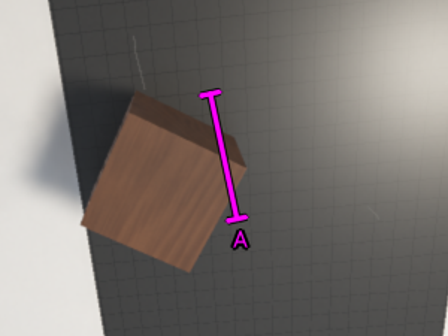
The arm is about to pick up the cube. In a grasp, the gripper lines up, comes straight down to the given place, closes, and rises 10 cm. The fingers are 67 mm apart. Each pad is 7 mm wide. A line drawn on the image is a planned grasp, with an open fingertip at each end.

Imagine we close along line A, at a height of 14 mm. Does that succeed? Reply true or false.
false
